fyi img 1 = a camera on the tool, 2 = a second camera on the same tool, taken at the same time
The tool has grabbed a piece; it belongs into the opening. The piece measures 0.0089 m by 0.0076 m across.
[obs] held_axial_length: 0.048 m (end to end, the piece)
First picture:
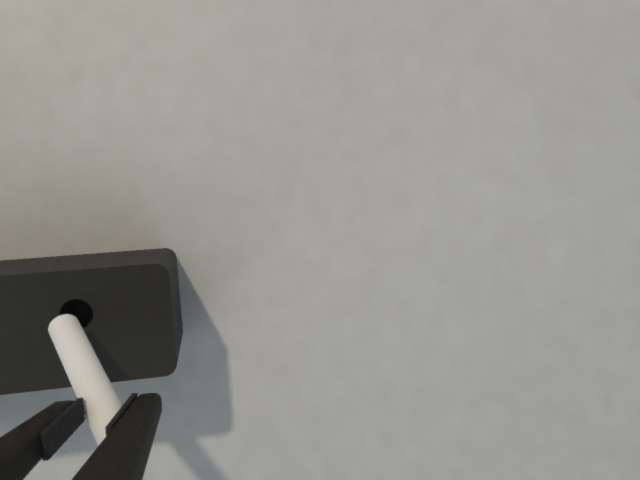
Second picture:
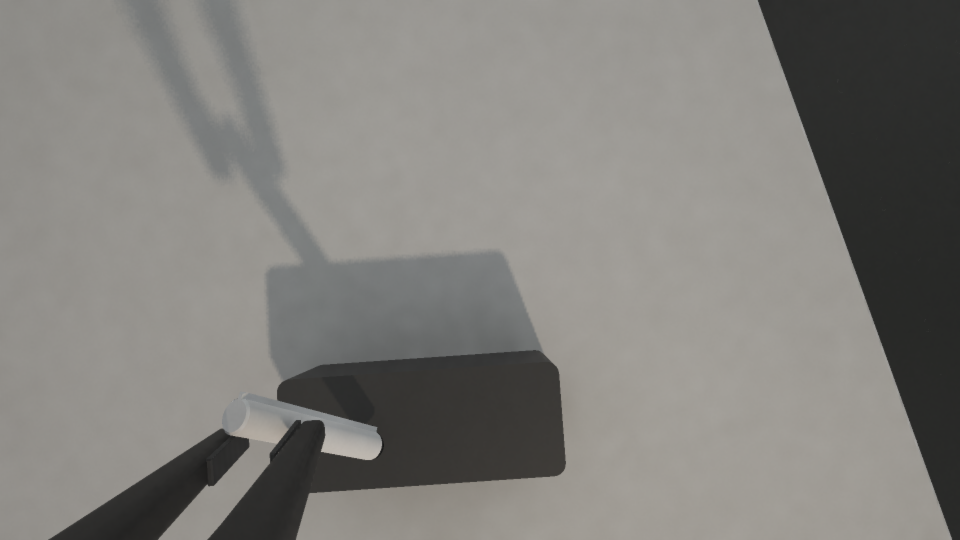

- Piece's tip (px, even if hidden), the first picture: [63, 325]
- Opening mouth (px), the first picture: [76, 314]
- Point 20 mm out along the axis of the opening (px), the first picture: [56, 334]
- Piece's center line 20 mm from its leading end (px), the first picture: [84, 370]
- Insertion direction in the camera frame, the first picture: [-0.18, -0.11, 0.98]
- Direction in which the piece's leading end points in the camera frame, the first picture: [-0.57, -0.44, 0.70]
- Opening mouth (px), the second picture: [368, 445]
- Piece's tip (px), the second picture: [371, 445]
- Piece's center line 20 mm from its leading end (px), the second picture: [323, 435]
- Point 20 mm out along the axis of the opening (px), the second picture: [352, 466]
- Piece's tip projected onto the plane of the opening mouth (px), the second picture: [375, 440]
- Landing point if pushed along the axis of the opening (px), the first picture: [68, 319]

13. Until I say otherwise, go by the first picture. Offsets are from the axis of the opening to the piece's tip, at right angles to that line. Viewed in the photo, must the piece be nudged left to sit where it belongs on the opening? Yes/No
No

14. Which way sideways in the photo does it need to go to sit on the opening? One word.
right

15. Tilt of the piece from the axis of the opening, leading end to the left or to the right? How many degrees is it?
25° left

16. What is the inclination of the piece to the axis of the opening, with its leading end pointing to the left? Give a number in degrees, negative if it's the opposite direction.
25

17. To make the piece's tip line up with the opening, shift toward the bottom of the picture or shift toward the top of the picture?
Up

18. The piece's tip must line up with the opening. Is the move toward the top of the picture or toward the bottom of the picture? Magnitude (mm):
1.3 mm up

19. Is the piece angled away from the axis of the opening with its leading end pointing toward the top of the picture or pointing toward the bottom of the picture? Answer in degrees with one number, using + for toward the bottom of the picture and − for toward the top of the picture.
-21

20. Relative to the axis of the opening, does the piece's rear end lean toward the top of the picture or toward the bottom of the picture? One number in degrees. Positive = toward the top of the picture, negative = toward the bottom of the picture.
-21

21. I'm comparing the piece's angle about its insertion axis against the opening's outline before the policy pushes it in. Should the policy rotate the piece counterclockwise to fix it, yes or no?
Yes.

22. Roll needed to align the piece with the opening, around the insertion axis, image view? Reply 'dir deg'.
ccw 9

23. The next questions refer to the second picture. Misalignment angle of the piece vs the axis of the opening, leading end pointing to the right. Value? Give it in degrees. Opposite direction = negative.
25

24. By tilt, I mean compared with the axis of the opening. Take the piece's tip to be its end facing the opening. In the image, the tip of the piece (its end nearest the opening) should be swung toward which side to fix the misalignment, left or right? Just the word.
left
